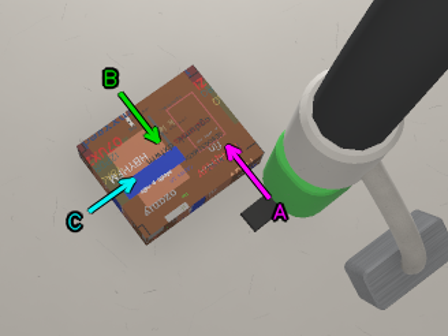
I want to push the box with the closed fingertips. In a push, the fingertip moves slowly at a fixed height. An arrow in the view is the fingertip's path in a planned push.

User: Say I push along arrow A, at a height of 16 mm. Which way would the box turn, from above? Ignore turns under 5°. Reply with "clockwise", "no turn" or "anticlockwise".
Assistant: anticlockwise

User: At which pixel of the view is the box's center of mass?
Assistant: (169, 154)

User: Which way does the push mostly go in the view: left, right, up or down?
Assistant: up

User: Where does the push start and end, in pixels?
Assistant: From (268, 197) to (228, 146)
